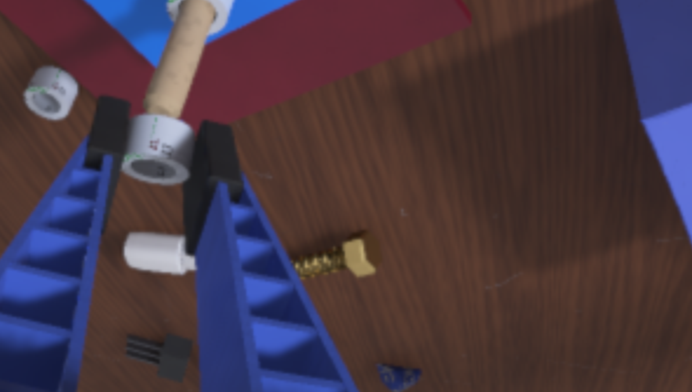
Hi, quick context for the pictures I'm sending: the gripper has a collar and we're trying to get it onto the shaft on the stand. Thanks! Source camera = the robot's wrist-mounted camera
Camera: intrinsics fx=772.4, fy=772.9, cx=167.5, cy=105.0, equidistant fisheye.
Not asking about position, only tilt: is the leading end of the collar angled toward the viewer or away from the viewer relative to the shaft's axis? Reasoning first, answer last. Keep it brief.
If it were straight, the collar would be seen about 52° from end-on
It's seen about 65° from end-on
Its tail end leans 65 - 52 = 13° away from the viewer, so its leading end points toward the viewer
Answer: toward
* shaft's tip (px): [159, 113]
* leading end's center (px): [160, 130]
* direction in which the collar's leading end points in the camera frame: [0.17, -0.87, 0.46]
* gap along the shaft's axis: 4.2 mm
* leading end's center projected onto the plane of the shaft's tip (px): [165, 117]
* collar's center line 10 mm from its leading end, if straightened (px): [149, 162]
